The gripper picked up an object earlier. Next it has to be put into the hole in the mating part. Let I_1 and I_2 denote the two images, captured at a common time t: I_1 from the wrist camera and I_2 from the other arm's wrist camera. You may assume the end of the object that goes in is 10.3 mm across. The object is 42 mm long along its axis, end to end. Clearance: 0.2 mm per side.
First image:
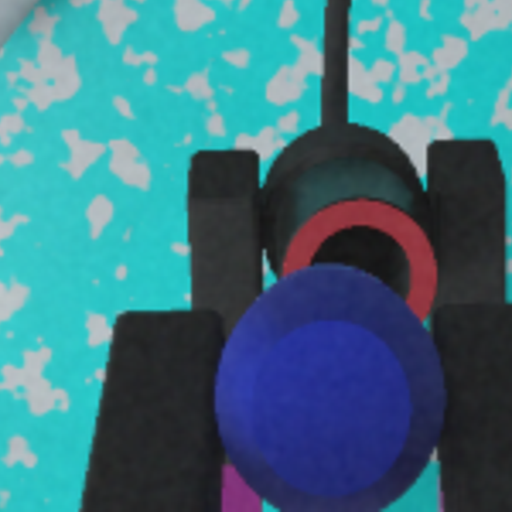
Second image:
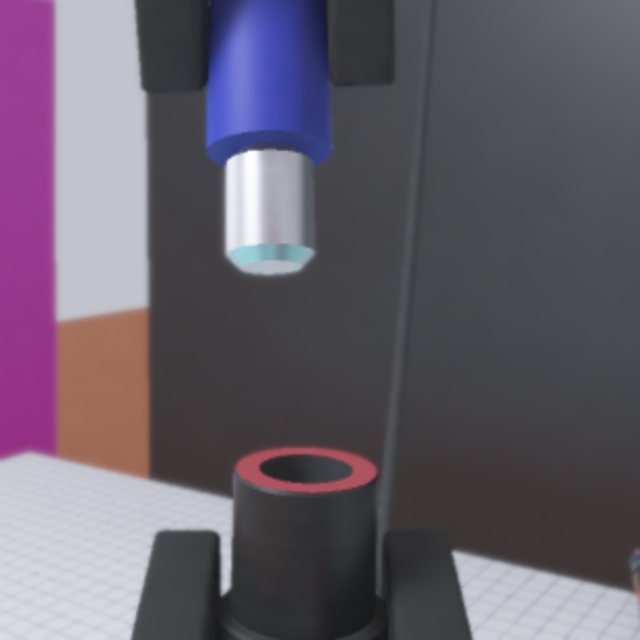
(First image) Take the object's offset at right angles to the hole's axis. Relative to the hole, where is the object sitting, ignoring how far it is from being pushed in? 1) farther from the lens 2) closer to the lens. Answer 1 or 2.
2

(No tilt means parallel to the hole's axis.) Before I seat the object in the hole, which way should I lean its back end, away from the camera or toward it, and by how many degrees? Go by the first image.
Away from the camera, by 18.2 degrees.

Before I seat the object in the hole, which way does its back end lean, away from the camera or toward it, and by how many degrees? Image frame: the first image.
Toward the camera, by 18.2 degrees.
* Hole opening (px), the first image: [359, 278]
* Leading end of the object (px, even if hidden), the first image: [327, 352]
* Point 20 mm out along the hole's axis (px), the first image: [379, 359]
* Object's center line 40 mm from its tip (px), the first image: [330, 403]
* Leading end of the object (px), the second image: [270, 267]
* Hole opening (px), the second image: [306, 468]
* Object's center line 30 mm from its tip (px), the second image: [268, 32]
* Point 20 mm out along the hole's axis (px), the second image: [311, 288]
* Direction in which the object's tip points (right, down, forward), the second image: [0.02, 0.94, -0.35]
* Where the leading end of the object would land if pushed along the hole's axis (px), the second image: [265, 462]
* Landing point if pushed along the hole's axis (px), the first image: [313, 263]
